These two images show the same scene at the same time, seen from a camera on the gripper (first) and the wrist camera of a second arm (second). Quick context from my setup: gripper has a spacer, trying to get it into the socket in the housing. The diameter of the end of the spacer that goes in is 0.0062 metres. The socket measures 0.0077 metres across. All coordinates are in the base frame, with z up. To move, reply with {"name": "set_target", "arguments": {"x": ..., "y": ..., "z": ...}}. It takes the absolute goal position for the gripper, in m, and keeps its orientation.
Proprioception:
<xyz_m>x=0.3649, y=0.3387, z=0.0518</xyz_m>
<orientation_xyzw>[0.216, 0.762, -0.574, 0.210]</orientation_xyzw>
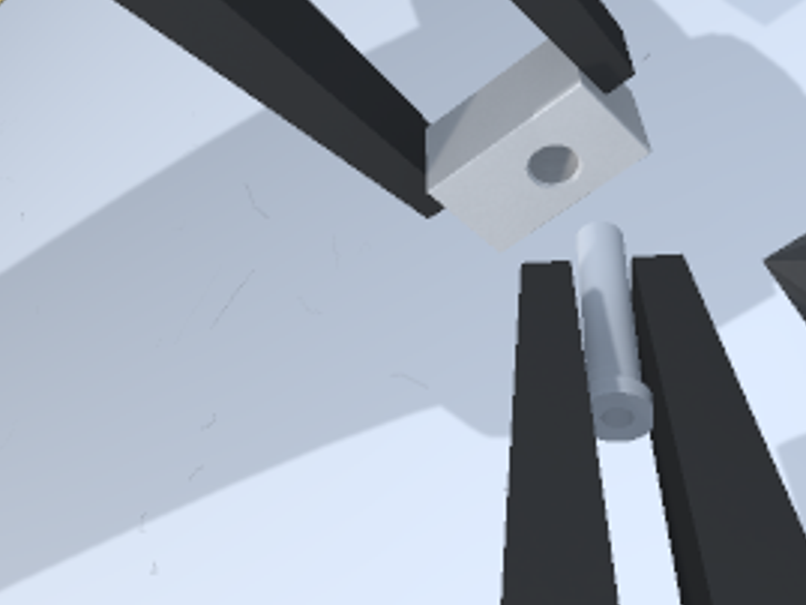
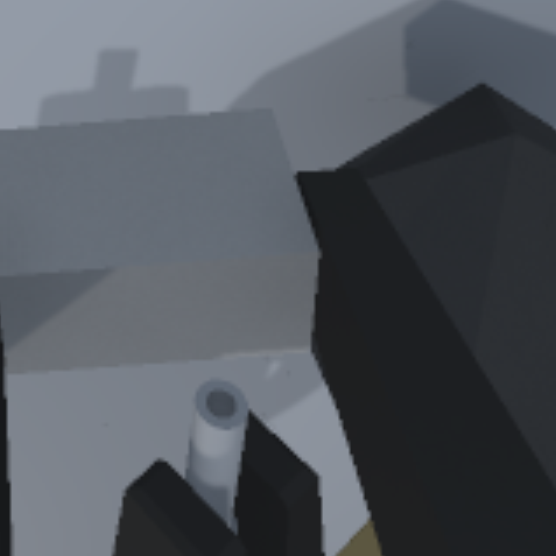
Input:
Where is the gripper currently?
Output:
x=0.3649, y=0.3387, z=0.0518
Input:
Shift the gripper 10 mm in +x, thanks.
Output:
{"name": "set_target", "arguments": {"x": 0.3749, "y": 0.3387, "z": 0.0518}}
